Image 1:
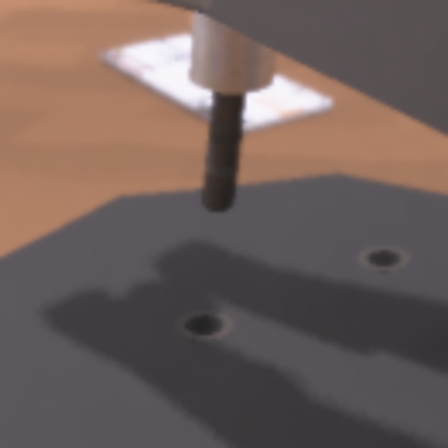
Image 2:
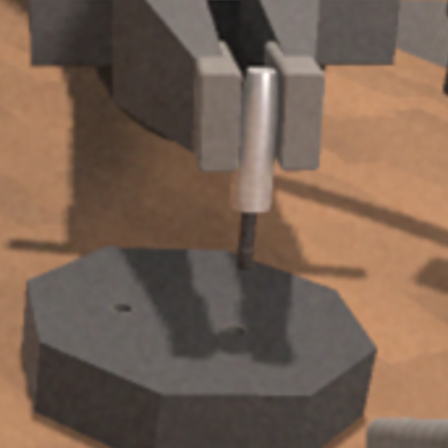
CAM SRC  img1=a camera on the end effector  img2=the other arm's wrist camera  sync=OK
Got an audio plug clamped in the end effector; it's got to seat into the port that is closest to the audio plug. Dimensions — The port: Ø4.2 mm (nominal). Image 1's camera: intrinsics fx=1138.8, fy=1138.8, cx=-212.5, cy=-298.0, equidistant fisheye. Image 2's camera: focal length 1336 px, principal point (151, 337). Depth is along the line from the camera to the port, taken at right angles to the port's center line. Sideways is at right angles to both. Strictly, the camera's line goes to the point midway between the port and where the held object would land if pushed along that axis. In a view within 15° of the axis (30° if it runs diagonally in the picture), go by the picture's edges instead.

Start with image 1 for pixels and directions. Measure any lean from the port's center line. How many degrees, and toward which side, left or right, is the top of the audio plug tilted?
4 degrees, right

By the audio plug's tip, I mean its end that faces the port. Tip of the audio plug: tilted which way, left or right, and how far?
4° to the left

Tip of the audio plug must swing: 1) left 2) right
2
